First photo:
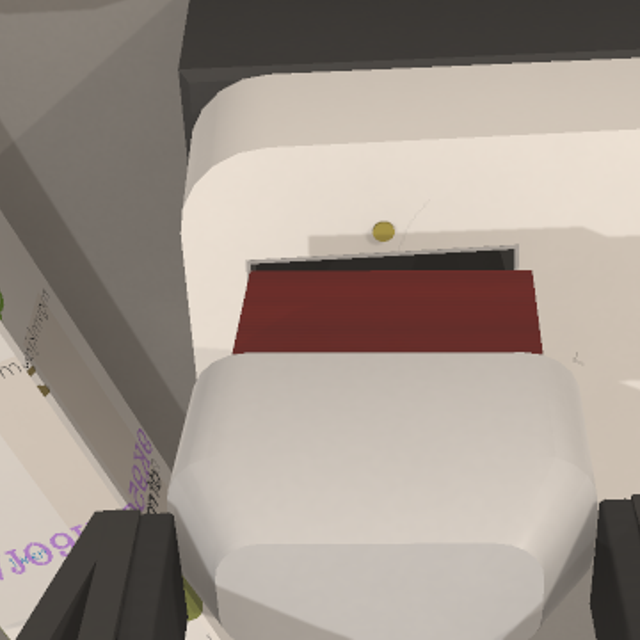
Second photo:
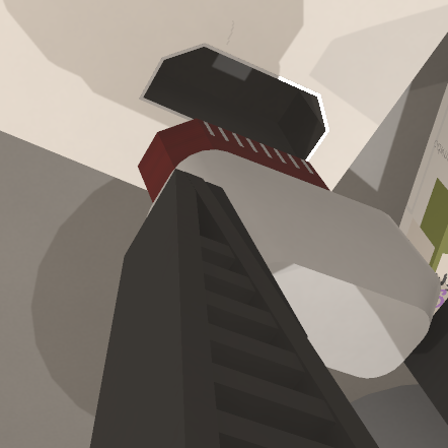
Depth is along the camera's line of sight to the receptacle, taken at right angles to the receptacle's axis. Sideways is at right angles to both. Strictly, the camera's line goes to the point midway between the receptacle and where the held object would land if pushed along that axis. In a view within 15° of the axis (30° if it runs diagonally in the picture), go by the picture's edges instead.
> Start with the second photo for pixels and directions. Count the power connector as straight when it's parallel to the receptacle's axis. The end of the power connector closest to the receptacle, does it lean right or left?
It leans left.

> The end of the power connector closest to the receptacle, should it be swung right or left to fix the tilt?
It should be swung right.

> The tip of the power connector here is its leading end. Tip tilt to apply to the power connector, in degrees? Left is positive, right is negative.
-4°

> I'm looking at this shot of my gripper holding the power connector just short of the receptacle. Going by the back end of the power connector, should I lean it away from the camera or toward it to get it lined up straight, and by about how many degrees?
Toward the camera, 5°

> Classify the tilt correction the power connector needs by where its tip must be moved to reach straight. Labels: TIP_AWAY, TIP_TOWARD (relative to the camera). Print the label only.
TIP_AWAY

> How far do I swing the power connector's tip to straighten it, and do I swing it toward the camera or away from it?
5°, away from the camera

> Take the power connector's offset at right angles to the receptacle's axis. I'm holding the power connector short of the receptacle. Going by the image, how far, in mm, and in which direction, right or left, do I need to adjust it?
4 mm, right

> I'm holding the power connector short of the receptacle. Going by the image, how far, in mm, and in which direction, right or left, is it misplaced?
4 mm, left

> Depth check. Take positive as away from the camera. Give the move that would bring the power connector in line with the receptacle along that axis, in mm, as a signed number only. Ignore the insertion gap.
-3
